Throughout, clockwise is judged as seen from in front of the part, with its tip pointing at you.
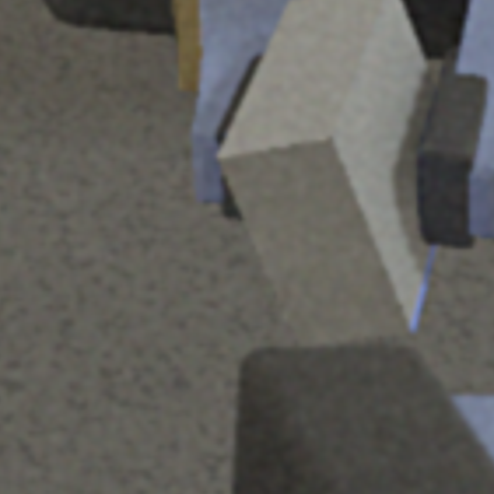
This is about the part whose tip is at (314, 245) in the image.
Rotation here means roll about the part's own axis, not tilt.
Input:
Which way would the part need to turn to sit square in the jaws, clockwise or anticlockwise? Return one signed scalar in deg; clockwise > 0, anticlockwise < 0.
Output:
18
